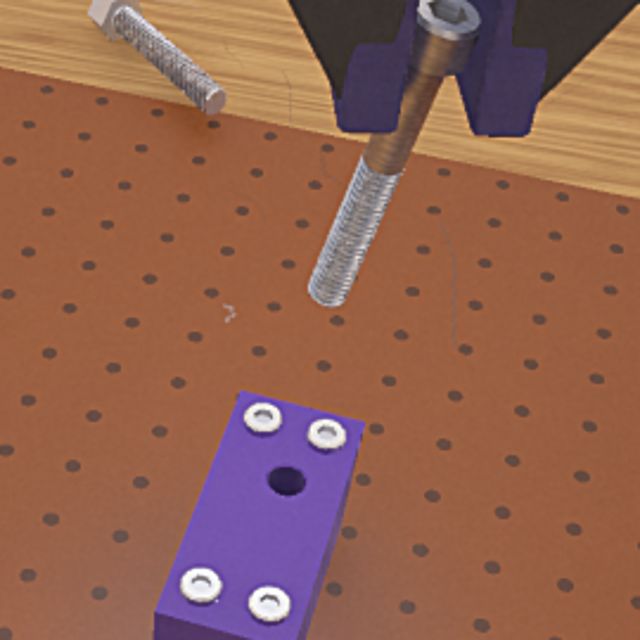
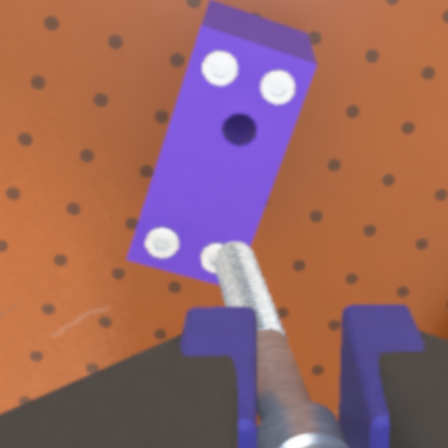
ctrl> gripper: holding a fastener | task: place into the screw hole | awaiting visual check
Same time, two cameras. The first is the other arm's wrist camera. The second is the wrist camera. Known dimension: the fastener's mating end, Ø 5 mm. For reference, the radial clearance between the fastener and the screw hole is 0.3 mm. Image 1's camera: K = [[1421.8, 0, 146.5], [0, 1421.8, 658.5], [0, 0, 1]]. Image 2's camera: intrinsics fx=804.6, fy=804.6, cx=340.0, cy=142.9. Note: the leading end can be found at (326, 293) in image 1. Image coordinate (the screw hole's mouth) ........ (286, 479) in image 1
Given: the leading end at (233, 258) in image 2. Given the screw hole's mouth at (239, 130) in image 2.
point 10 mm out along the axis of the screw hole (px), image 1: (295, 433)
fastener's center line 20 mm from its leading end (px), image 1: (383, 159)
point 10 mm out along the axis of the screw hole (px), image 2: (238, 150)
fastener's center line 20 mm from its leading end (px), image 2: (265, 350)
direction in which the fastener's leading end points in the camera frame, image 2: [-0.28, -0.33, 0.90]
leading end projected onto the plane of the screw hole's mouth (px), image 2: (239, 150)
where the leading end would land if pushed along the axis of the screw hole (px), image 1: (288, 498)
